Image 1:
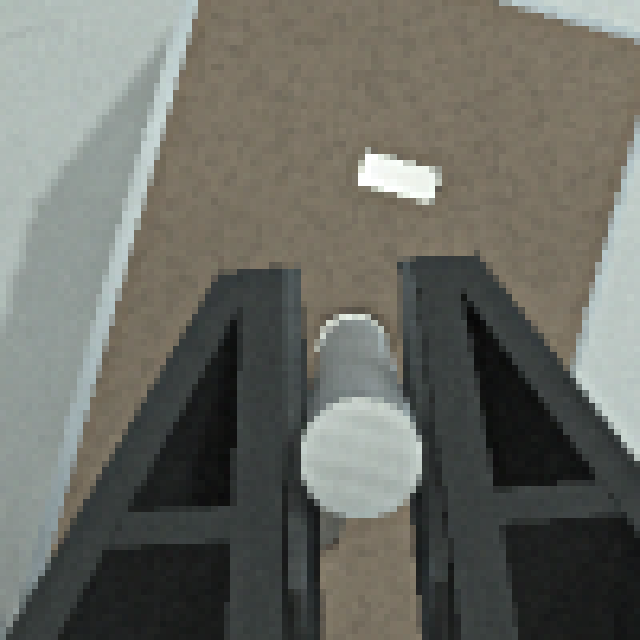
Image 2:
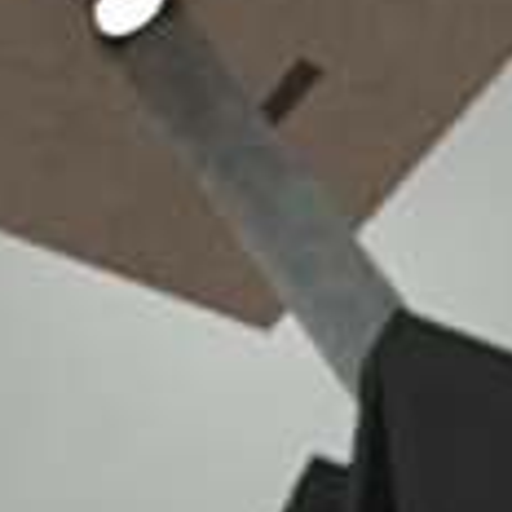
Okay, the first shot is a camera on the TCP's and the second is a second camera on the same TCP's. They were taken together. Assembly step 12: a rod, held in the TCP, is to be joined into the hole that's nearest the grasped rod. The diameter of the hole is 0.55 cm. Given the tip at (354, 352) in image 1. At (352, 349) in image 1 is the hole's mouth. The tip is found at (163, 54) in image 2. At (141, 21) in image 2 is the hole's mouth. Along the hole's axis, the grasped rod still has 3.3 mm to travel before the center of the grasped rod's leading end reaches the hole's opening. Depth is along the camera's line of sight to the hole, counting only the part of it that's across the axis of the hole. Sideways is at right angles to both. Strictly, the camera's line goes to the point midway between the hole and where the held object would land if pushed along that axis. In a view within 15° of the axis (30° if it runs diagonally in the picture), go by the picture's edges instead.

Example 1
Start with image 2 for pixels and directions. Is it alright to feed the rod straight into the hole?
Yes. It's lined up and straight, so guide it straight in.
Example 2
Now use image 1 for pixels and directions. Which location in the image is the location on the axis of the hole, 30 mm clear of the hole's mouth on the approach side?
(354, 388)
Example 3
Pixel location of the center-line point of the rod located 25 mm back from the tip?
(356, 385)
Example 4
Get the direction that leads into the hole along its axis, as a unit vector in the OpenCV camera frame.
[0.05, -0.02, 1.00]
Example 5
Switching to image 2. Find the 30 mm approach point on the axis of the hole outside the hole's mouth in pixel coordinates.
(383, 353)
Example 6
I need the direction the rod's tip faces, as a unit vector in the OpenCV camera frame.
[-0.48, -0.66, 0.58]
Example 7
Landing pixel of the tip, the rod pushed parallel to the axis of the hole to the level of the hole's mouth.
(140, 23)
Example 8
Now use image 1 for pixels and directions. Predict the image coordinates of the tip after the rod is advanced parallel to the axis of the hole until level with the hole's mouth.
(354, 348)
